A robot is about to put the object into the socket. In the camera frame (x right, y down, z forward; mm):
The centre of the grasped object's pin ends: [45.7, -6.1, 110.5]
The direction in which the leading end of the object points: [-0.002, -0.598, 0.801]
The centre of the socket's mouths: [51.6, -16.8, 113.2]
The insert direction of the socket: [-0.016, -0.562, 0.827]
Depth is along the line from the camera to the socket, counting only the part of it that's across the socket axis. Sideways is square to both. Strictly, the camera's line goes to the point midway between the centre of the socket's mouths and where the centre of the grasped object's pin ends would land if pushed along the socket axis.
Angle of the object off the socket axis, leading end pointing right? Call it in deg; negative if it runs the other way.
2
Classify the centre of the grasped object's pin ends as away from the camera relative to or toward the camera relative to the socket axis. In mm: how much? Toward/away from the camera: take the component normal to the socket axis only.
Away, 1 mm
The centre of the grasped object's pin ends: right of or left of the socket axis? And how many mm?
Left, 9 mm
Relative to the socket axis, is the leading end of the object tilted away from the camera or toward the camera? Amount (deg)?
Toward, 1°
